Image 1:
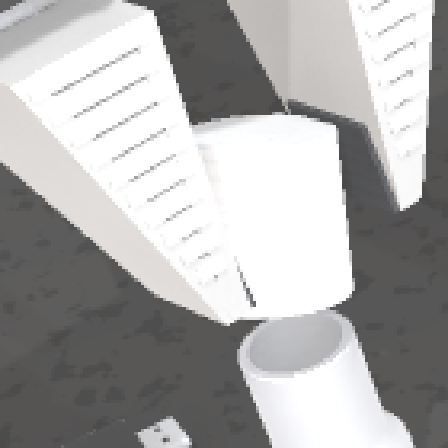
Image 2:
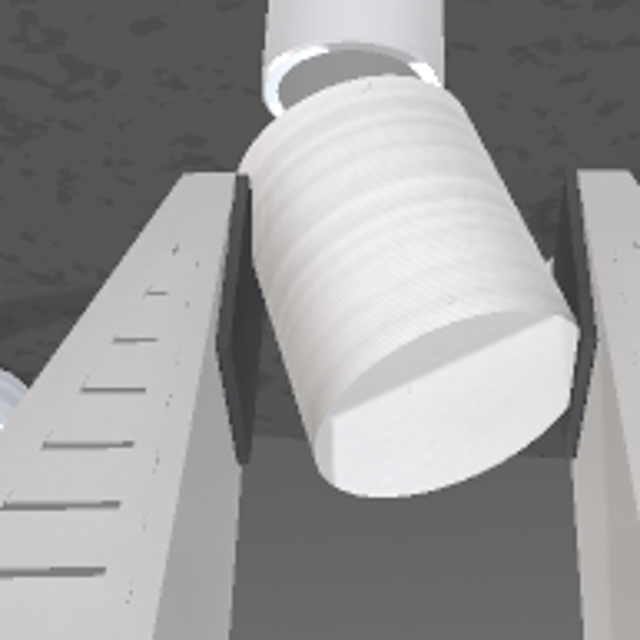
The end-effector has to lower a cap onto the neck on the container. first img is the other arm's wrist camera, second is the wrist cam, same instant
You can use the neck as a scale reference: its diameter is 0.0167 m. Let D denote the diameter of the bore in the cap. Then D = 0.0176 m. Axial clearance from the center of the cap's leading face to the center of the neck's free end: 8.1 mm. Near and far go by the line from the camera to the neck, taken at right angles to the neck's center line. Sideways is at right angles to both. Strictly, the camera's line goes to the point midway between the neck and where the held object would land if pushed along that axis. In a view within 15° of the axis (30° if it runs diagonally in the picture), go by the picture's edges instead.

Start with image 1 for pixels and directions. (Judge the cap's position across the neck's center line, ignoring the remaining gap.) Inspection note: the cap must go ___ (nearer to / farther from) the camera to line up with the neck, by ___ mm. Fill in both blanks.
Nearer to, 1.1 mm
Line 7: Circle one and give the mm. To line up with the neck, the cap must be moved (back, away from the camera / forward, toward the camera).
Forward, toward the camera, 1.1 mm
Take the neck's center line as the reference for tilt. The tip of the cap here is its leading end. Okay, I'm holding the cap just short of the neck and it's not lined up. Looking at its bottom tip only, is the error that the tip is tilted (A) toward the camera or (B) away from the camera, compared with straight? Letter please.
A
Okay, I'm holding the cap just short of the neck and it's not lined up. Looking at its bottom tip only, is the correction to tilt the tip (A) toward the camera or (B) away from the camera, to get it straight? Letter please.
B
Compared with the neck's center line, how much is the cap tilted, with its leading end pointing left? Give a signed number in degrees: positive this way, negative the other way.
13
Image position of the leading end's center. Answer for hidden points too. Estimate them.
(277, 296)
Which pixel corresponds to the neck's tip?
(295, 342)
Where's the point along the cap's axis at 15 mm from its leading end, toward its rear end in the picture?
(265, 197)
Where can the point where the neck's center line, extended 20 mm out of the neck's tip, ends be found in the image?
(254, 235)
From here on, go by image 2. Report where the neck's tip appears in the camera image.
(353, 95)
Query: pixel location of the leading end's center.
(354, 165)
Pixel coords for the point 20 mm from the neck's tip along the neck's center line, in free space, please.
(346, 299)
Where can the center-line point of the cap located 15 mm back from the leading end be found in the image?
(412, 302)
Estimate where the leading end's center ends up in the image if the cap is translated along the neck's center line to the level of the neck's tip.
(357, 88)
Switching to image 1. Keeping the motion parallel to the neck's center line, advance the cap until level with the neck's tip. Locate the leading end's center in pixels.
(293, 338)
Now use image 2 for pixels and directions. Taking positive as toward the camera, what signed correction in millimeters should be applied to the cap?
-1.1 mm
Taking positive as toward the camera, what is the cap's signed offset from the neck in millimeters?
+1.1 mm
